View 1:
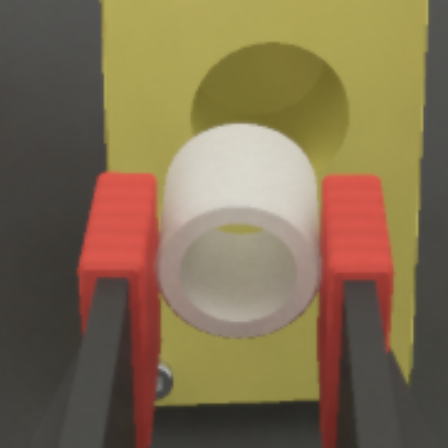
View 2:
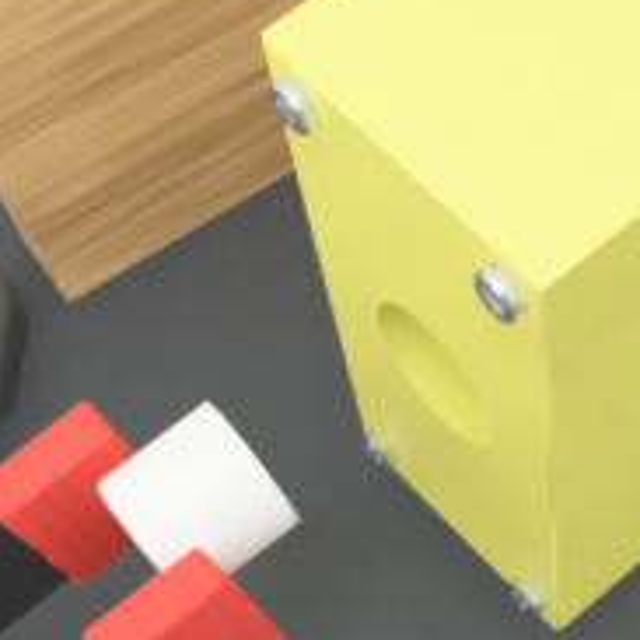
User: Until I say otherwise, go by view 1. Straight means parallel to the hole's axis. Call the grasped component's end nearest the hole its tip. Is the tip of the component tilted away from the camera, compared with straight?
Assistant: No
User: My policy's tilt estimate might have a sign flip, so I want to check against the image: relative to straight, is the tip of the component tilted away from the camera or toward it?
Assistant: The tip is tilted toward the camera.
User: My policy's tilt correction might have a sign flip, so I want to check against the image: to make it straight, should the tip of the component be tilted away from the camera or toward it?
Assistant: The tip should be tilted away from the camera.
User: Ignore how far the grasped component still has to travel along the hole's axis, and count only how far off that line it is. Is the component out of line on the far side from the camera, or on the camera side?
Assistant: On the camera side, 2.0 mm.
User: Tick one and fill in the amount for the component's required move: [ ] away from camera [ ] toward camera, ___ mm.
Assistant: Away from camera, 2.0 mm
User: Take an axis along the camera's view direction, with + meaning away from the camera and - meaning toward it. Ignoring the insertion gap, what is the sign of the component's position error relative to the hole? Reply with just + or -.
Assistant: -
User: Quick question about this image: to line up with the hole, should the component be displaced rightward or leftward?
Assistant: It should be displaced rightward.
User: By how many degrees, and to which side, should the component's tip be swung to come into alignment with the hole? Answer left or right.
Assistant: 4.7 degrees, left
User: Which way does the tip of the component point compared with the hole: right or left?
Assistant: Right
